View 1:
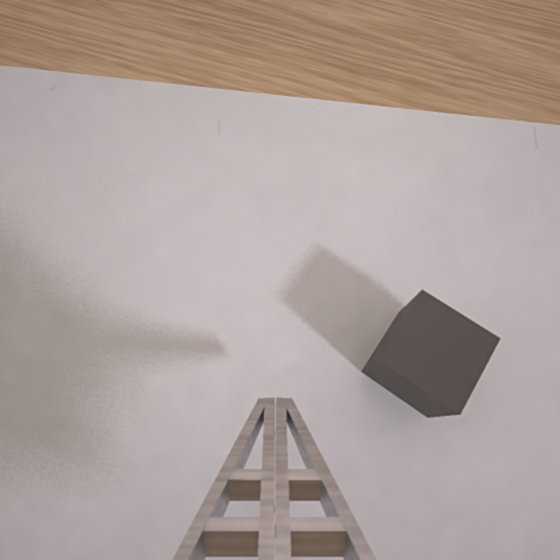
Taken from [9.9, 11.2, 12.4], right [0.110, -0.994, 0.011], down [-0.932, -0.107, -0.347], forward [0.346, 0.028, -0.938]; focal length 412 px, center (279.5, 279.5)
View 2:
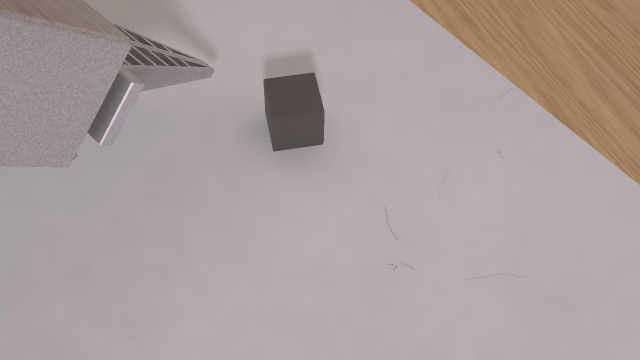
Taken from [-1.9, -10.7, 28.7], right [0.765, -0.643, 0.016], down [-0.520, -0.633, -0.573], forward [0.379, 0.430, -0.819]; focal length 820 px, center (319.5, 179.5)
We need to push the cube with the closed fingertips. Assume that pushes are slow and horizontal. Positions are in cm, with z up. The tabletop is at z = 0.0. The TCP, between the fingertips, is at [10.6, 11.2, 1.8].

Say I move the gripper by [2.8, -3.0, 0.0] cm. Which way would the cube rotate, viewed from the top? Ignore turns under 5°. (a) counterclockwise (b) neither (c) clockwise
c
